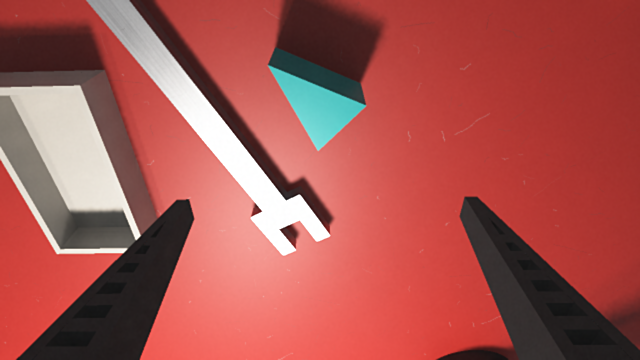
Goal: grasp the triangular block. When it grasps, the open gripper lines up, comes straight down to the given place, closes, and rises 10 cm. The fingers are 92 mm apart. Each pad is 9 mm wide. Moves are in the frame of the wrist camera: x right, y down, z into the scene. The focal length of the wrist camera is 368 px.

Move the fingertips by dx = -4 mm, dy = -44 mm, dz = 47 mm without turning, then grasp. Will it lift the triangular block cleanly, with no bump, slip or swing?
No

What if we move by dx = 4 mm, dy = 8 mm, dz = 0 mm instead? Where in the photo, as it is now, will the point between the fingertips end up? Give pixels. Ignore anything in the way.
[339, 232]

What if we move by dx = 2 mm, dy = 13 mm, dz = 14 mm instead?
[331, 238]

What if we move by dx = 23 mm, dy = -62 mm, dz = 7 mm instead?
[390, 34]

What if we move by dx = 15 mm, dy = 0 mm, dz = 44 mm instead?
[357, 200]

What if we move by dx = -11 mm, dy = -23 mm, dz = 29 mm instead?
[299, 149]

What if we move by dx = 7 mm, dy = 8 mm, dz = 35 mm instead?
[340, 220]

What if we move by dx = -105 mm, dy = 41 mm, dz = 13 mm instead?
[45, 314]

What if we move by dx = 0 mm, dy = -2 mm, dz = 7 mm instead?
[325, 199]
